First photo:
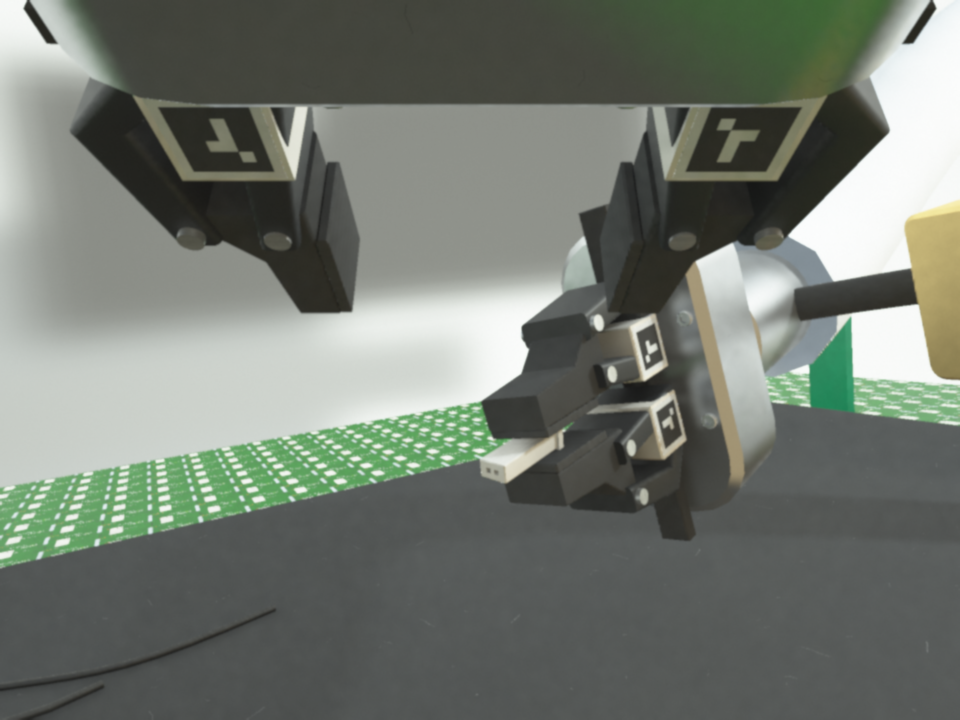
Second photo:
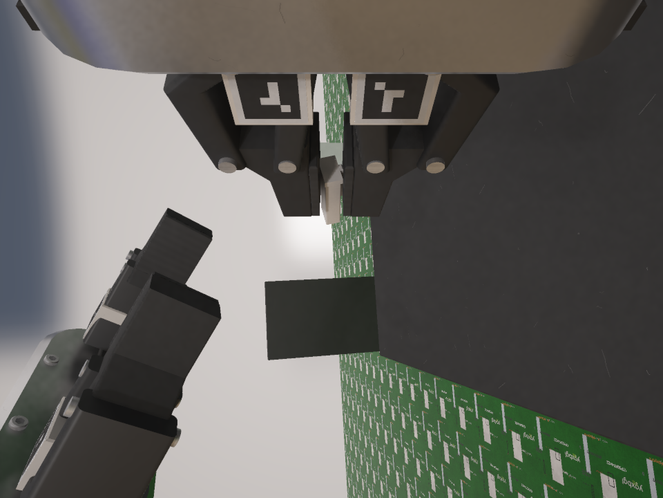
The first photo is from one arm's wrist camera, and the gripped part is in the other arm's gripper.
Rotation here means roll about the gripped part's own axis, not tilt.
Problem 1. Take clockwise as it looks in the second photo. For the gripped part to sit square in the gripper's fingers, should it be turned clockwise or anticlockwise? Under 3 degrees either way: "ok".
clockwise
